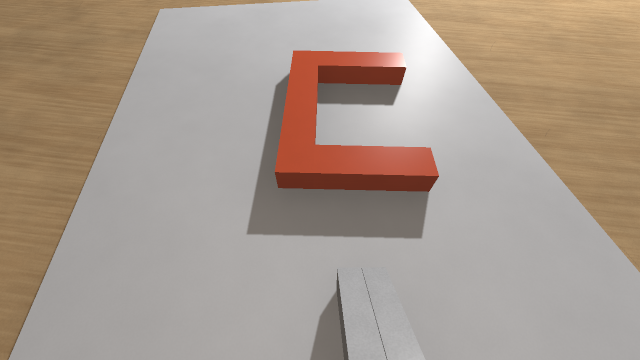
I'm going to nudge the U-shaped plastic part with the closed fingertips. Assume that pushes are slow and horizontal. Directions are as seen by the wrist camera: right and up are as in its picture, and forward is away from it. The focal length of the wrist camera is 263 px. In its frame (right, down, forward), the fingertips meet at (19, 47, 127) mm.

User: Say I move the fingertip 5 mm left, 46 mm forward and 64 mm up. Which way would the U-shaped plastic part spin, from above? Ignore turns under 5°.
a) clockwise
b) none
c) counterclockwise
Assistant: b

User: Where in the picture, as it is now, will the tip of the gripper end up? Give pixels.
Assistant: (342, 153)

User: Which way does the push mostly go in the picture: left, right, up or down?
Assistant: up

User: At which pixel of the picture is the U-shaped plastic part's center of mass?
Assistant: (334, 109)
